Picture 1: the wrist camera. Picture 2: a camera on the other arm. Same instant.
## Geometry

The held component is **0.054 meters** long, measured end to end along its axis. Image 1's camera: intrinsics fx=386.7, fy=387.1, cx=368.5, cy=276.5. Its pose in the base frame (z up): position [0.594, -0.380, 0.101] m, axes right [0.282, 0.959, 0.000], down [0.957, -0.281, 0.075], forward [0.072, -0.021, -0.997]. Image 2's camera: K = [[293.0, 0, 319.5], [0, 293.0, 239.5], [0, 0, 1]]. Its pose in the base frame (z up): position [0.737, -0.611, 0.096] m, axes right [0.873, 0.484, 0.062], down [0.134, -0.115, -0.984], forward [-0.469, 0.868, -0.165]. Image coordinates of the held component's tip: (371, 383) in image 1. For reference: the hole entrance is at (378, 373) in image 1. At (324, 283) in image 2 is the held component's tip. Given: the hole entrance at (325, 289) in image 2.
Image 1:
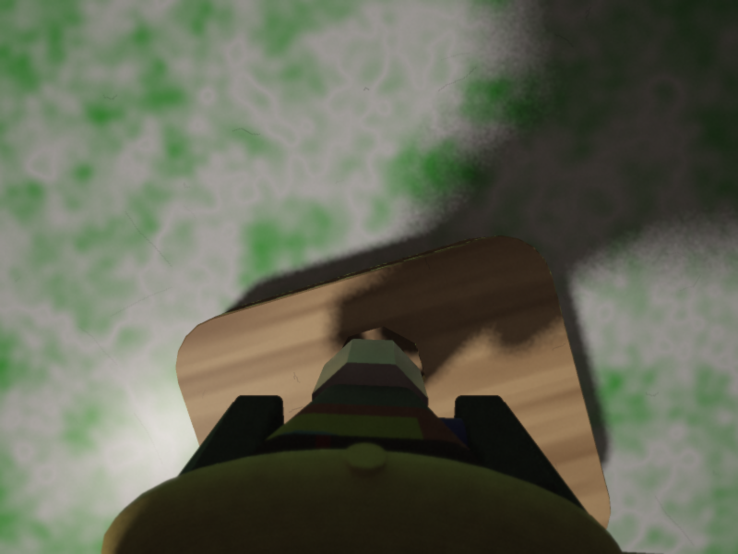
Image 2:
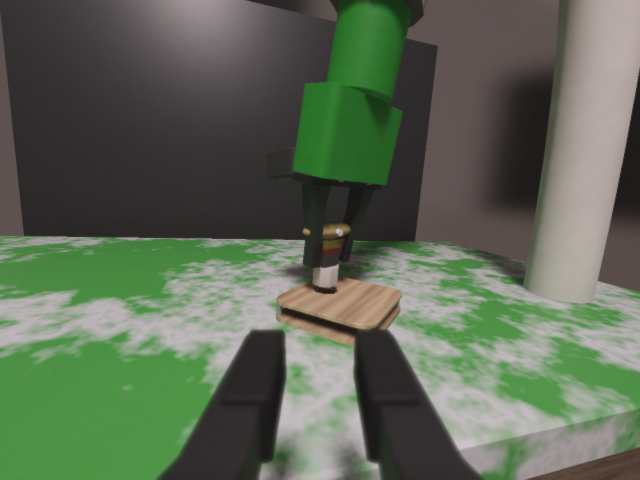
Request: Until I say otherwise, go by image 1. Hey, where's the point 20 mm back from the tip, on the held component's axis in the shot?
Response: (368, 427)
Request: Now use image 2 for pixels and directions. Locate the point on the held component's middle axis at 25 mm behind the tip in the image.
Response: (326, 256)
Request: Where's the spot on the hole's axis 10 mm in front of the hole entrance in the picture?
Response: (326, 278)
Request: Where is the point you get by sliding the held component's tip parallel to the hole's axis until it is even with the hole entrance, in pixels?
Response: (324, 290)
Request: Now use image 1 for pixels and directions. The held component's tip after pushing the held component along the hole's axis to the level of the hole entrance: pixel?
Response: (371, 374)
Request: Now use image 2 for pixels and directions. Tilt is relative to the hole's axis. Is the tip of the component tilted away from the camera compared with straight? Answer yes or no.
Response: yes
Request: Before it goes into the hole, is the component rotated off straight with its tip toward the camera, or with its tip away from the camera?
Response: It's rotated with its tip away from the camera.
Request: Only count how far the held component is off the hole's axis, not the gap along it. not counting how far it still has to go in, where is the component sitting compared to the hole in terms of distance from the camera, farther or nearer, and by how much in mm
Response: nearer, 1.5 mm
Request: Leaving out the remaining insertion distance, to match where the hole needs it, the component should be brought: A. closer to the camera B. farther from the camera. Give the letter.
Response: B
